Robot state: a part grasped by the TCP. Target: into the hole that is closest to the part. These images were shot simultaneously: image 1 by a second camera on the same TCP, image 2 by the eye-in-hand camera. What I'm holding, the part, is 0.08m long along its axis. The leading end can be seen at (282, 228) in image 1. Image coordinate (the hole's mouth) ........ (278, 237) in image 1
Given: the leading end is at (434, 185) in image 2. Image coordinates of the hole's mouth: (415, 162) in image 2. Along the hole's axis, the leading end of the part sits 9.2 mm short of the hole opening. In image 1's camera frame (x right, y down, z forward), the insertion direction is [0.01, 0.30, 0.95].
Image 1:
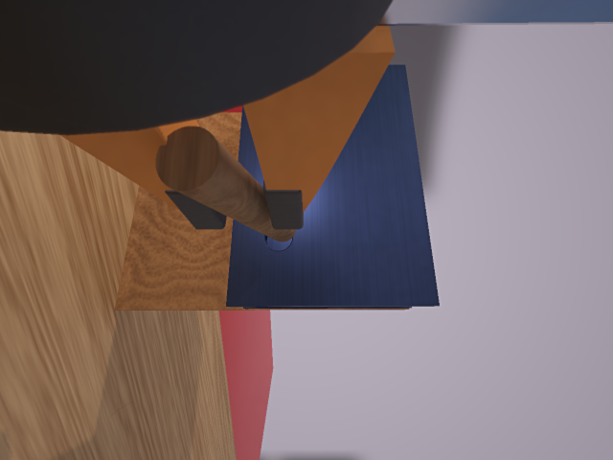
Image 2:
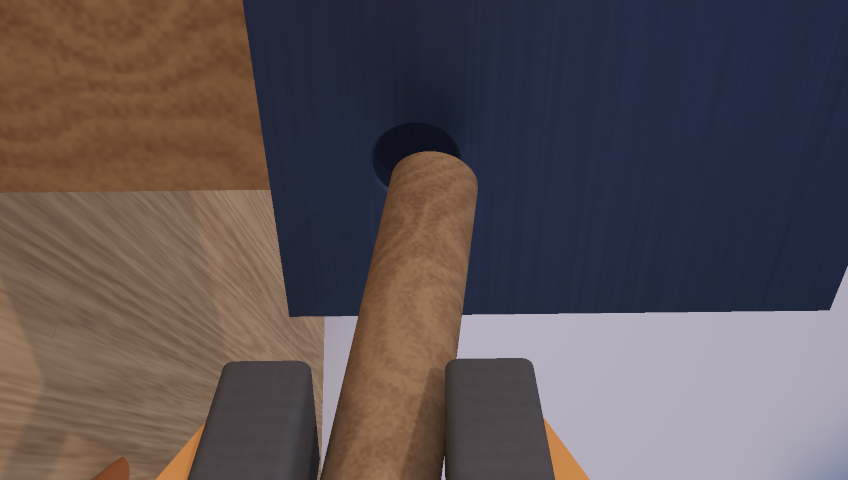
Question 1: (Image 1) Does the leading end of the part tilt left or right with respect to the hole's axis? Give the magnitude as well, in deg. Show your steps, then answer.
Leading end at (282, 228)
50 mm back along its center line: (244, 200)
If it were straight, that would be at (268, 177)
The difference has a component of 29.5 px left
At about 3.35 px/mm, that's 29.5 / 3.35 = 8.8 mm
Its rear end leans asin(8.8 / 50) = 10° that way, so its leading end points right
Answer: 10° right

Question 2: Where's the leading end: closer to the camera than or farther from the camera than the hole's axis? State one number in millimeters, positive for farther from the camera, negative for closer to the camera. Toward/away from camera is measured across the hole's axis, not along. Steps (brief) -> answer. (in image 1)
Image 1: leading end at (282, 228), hole at (278, 237)
Image 2: leading end at (434, 185), hole at (415, 162)
Let g be the gap along the axis, d the offset away from image 1's camera, and s the offset to the right in image 1
s ≈ 3.3 mm
In image 1 it looks 3.4 mm out along the axis: 0.29 g + 0.96 d - 0.04 s = 3.4
In image 2 it looks 3.4 mm out along the axis: 0.54 g - 0.79 d - 0.28 s = 3.4
Solving: g = 9.3 mm, d = 0.9 mm
Answer: 0.9

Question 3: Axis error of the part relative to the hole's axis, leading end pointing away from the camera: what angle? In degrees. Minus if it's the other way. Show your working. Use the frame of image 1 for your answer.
Leading end at (282, 228)
50 mm back along its center line: (244, 200)
If it were straight, that would be at (268, 177)
The difference has a component of 12.7 px closer to the camera
At about 3.0 px/mm, that's 12.7 / 3.0 = 4.2 mm
Its rear end leans asin(4.2 / 50) = 5° that way, so its leading end points farther from the camera
Answer: 5

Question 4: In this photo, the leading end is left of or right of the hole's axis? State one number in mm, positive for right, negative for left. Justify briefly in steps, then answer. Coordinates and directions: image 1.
Leading end at (282, 228), hole at (278, 237)
Gap along the axis ≈ 9.2 mm
Pushed straight in, it lands at (284, 233)
Its miss has a component of 6.5 px right
Scale that way ≈ 1.98 px/mm
Offset = 6.5 / 1.98 = 3.3 mm
Answer: 3.3

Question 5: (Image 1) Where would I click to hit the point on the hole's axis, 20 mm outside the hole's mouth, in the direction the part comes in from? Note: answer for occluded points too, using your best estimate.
(273, 224)

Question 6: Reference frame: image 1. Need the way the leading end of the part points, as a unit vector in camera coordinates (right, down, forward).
[0.14, 0.16, 0.98]

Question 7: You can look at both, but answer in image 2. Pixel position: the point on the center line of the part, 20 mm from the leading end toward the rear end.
(416, 285)

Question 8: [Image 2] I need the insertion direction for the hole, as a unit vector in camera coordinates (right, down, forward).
[-0.01, -0.62, 0.79]

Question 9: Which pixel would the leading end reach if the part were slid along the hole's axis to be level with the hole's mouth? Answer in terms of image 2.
(433, 152)
